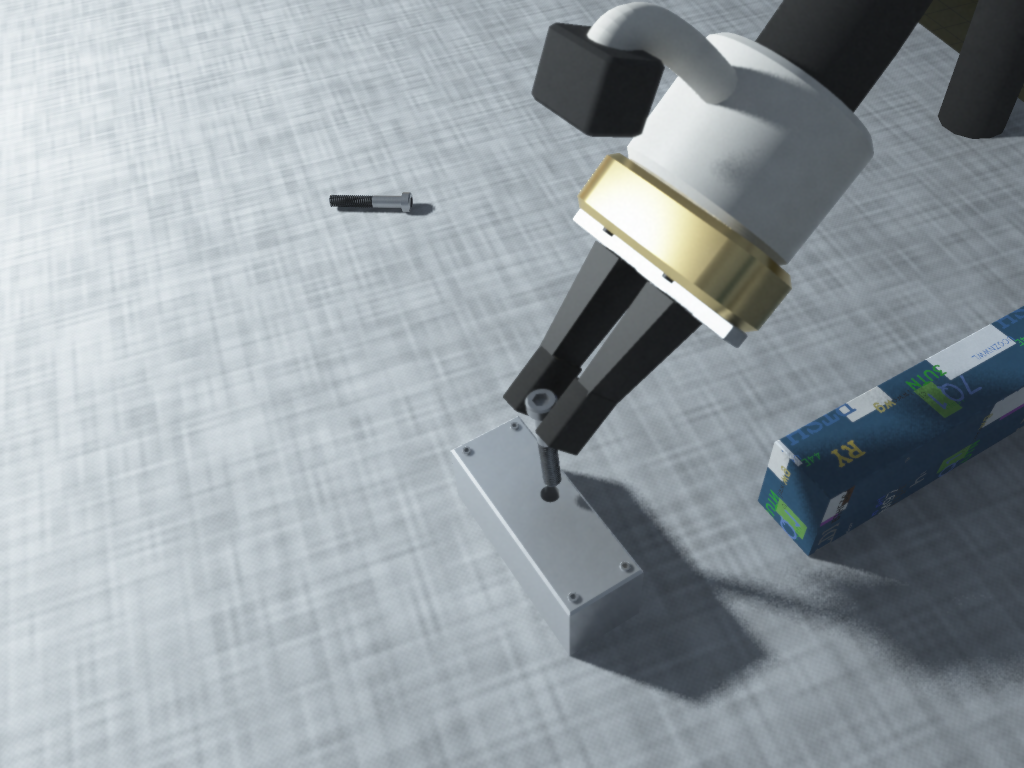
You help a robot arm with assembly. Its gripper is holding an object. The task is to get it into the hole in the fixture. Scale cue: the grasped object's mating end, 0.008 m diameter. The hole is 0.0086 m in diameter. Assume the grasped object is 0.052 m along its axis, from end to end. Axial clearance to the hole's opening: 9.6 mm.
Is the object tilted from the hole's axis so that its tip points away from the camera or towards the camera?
Towards
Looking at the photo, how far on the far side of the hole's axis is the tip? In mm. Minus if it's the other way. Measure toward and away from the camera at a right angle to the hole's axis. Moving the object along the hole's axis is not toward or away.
0.7
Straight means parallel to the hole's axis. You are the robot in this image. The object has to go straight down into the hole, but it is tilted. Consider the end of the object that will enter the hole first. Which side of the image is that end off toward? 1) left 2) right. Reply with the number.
2
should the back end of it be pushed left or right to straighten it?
right
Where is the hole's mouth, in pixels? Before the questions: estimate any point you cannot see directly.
(550, 493)
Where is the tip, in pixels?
(552, 480)
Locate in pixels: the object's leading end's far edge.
(552, 472)
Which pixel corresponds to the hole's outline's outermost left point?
(540, 494)
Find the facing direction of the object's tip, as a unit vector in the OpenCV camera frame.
[0.11, 0.66, 0.74]
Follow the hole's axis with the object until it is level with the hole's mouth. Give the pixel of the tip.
(552, 492)
